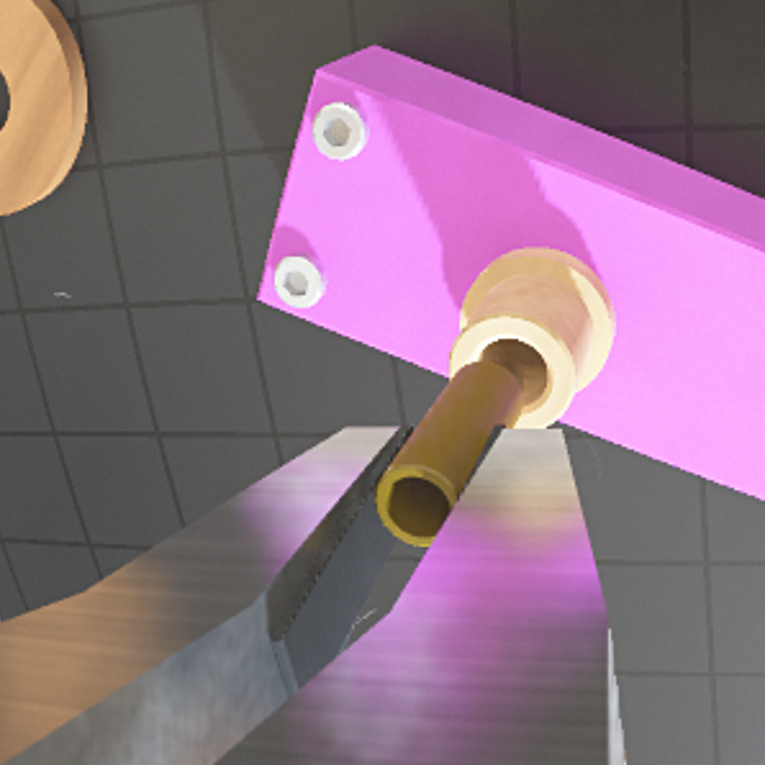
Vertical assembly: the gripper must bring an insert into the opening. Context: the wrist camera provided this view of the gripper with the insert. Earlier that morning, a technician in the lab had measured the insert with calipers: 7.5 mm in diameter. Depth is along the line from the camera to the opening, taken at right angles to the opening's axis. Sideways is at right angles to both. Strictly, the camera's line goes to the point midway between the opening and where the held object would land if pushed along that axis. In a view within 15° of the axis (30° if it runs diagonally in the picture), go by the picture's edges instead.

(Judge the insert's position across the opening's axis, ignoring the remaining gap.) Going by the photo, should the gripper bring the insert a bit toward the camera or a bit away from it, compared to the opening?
A bit away from the camera, 2.8 mm.

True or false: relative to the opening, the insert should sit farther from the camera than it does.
True

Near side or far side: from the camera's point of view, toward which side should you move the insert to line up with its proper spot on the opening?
Far side

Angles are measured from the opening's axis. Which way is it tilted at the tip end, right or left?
right
